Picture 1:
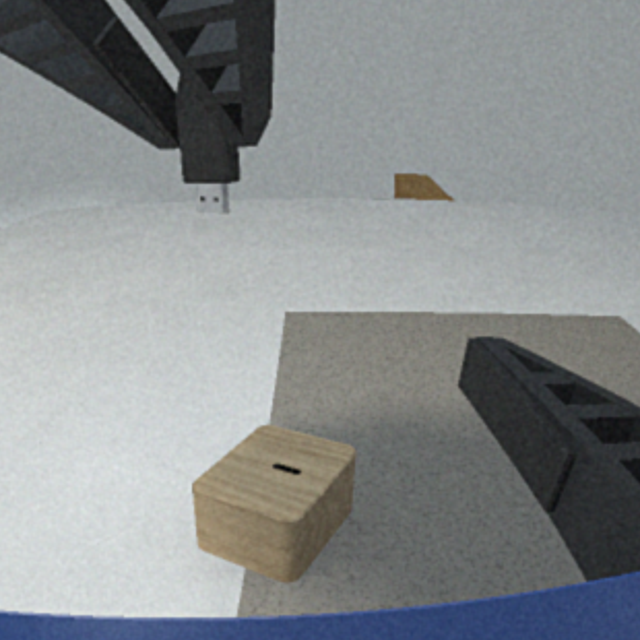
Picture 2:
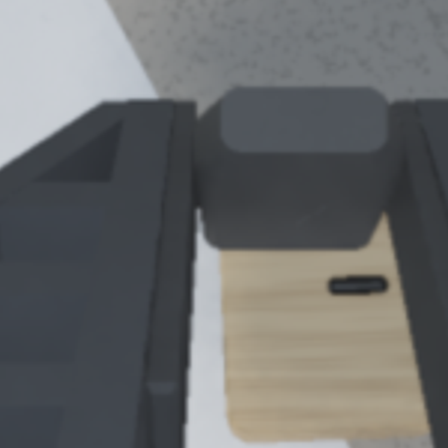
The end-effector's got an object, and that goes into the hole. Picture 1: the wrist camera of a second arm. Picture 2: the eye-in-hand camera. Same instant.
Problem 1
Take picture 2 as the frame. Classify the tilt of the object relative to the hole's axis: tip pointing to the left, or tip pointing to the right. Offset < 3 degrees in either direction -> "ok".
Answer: ok
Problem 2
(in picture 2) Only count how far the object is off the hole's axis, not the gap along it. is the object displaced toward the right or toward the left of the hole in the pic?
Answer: toward the left
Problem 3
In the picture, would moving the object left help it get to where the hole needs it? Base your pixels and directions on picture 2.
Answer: No
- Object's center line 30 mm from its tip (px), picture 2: (301, 132)
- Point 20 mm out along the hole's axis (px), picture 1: (286, 401)
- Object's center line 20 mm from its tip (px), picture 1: (206, 123)
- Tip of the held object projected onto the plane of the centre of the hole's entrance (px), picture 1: (230, 469)
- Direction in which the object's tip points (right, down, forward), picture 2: [0.00, 0.26, 0.97]
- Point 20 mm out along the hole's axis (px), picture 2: (373, 255)
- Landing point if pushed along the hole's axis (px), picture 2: (266, 343)
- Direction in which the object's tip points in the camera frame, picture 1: [0.08, 0.91, 0.40]
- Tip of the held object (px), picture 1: (213, 212)
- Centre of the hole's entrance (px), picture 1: (286, 469)
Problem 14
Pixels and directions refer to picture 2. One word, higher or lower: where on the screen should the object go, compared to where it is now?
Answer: higher
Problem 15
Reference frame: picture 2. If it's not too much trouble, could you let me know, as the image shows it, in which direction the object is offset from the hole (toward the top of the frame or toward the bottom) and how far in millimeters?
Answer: Toward the bottom of the frame, 8.0 mm
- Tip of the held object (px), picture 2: (284, 236)
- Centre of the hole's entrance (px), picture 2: (357, 285)
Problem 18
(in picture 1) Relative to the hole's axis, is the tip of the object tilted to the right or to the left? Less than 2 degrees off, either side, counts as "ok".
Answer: ok
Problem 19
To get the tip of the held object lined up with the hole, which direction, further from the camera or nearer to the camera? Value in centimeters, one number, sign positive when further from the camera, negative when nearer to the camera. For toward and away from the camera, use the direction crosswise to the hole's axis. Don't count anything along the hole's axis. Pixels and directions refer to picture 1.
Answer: -0.05
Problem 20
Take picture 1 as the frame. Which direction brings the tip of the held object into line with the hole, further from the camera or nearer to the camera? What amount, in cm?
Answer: Nearer, 0.05 cm
